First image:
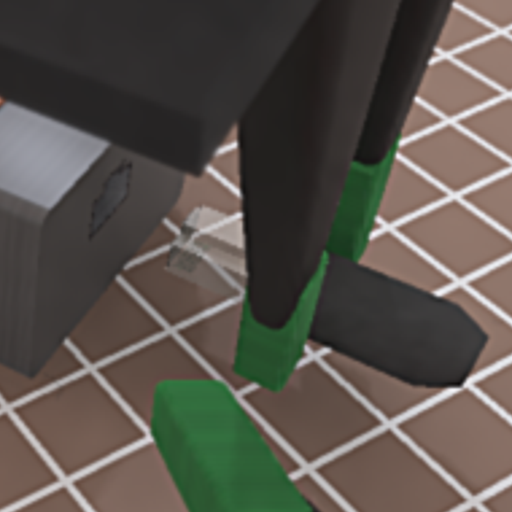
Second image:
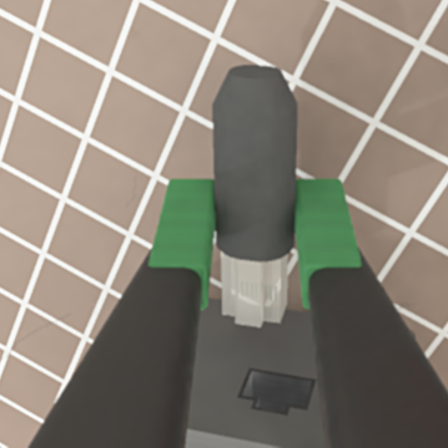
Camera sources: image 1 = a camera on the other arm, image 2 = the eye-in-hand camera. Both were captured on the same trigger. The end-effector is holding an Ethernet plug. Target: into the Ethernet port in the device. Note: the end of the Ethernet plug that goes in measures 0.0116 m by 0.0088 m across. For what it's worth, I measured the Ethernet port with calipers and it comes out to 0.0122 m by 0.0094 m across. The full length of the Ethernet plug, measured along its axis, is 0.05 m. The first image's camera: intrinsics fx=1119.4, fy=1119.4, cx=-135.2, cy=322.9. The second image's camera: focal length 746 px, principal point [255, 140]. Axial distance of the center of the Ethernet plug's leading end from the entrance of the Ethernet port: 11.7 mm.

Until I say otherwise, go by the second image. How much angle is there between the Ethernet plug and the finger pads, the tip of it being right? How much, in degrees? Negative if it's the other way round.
0
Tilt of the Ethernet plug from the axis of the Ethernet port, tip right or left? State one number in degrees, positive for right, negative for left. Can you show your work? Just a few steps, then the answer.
Tip at [255, 309]
30 mm back along its center line: [255, 173]
If it were straight, that would be at [252, 174]
The difference has a component of 2.5 px right
At about 5.45 px/mm, that's 2.5 / 5.45 = 0.5 mm
Its rear end leans asin(0.5 / 30) = 1° that way, so its tip points left
=> -1
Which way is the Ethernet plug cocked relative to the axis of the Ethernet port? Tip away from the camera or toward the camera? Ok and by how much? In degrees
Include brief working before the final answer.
If it were straight, the Ethernet plug would be seen about 54° from end-on
It's seen about 54° from end-on
Its rear end leans 54 - 54 = 0°
=> 0 degrees
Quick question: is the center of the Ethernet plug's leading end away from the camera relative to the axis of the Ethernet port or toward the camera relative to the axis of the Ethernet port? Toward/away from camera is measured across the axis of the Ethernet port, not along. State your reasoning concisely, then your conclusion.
The second image: tip at [255, 309], Ethernet port at [277, 388]
The first image: tip at [183, 237], Ethernet port at [110, 199]
Let g be the gap along the axis, d the offset away from the second image's camera, and s the offset to the right in the second image
s ≈ -4.2 mm
In the second image it looks 14.9 mm out along the axis: 0.75 g + 0.66 d + 0.01 s = 14.9
In the first image it looks 14.2 mm out along the axis: 0.95 g + 0.26 d - 0.16 s = 14.2
Solving: g = 11.7 mm, d = 9.4 mm
=> Away
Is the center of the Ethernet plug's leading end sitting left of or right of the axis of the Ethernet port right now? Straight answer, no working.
Left
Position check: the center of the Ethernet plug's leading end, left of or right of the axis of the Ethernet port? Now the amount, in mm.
4.2 mm left
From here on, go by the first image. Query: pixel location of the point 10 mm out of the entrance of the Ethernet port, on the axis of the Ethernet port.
[164, 221]
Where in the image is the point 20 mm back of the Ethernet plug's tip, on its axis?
[293, 284]
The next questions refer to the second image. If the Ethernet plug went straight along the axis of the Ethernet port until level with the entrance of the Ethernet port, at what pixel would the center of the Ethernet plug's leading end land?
[255, 356]
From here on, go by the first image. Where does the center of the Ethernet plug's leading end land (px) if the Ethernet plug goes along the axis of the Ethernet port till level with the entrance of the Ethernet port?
[123, 213]
